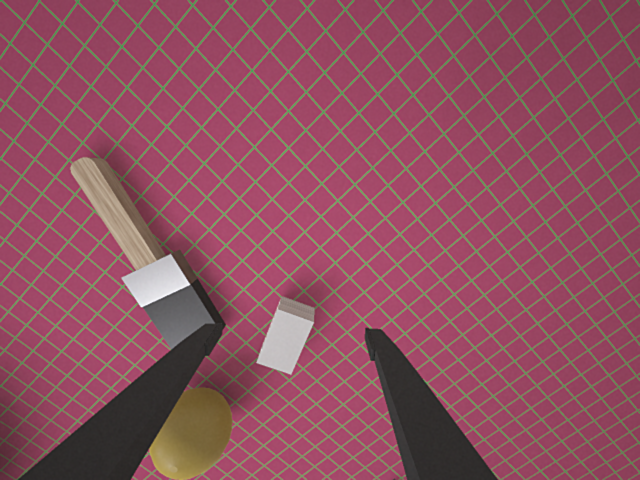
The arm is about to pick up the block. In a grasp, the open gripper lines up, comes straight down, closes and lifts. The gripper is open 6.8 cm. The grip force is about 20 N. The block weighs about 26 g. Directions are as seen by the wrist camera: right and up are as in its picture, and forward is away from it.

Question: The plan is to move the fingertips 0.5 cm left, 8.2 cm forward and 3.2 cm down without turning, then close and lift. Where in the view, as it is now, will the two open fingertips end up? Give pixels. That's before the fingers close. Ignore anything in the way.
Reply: (253, 334) and (340, 337)

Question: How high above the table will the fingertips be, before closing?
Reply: 1.1 cm

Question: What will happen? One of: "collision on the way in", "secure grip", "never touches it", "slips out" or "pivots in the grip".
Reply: secure grip
